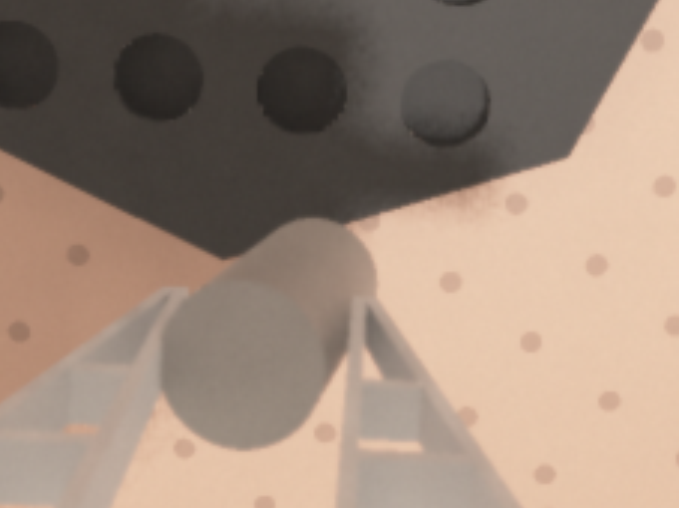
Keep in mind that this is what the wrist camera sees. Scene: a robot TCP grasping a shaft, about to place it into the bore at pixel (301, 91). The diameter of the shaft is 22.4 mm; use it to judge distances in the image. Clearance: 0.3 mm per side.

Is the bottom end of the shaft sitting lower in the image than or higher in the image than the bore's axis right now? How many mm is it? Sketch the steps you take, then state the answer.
Tip at [314, 281], bore at [301, 91]
Gap along the axis ≈ 91.7 mm
Pushed straight in, it lands at [337, 152]
Its miss has a component of 60.6 px down in the image
Scale that way ≈ 3.85 px/mm
Offset = 60.6 / 3.85 = 15.7 mm
=> Lower, 15.7 mm
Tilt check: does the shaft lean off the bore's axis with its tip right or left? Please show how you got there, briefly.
Tip at [314, 281]
50 mm back along its center line: [241, 364]
If it were straight, that would be at [289, 420]
The difference has a component of 48.0 px left
At about 7.66 px/mm, that's 48.0 / 7.66 = 6.3 mm
Its rear end leans asin(6.3 / 50) = 7° that way, so its tip points right
=> Right
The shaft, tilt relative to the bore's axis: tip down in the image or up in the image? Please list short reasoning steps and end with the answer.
Tip at [314, 281]
50 mm back along its center line: [241, 364]
If it were straight, that would be at [289, 420]
The difference has a component of 52.3 px up in the image
At about 7.15 px/mm, that's 52.3 / 7.15 = 7.3 mm
Its rear end leans asin(7.3 / 50) = 8° that way, so its tip points down in the image
=> Down
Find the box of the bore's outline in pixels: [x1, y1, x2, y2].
[256, 46, 347, 135]
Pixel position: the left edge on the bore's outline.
[256, 91]
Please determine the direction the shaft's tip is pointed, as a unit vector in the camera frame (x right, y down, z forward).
[0.13, -0.03, 0.99]
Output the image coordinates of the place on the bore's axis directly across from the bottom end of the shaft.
[261, 194]
